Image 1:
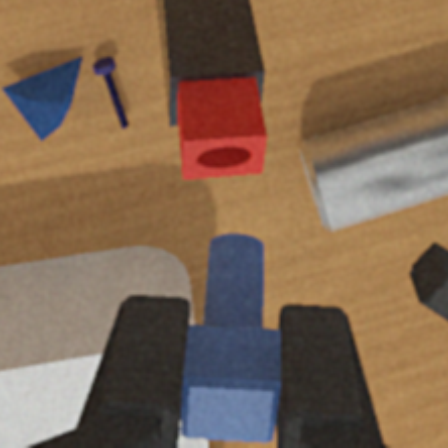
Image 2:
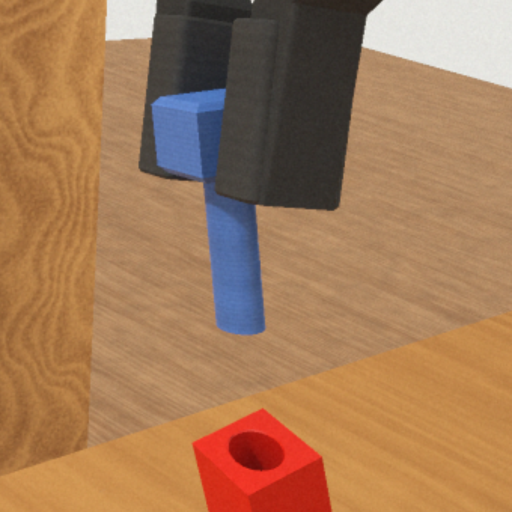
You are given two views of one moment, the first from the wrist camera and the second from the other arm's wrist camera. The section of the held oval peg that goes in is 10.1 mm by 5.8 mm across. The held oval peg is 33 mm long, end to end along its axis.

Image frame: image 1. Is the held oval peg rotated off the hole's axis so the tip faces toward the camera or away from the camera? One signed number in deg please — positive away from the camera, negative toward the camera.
13
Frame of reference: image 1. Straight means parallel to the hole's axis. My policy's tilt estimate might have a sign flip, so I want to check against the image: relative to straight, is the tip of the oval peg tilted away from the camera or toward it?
The tip is tilted away from the camera.
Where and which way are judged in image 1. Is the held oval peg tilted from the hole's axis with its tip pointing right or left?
Right
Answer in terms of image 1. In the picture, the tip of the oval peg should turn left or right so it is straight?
left
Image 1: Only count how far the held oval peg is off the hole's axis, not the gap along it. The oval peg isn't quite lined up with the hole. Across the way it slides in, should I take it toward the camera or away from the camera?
away
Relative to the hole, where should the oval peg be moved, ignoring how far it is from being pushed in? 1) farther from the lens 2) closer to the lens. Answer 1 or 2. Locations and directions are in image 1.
1
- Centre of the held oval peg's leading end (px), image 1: (236, 244)
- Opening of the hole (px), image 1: (224, 158)
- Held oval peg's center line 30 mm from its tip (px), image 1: (230, 399)
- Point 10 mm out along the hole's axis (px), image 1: (230, 199)
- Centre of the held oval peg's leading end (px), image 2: (240, 325)
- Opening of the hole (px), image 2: (255, 449)
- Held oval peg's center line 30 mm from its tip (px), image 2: (222, 113)
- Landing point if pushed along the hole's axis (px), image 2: (265, 444)
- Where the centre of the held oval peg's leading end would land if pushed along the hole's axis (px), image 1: (223, 153)
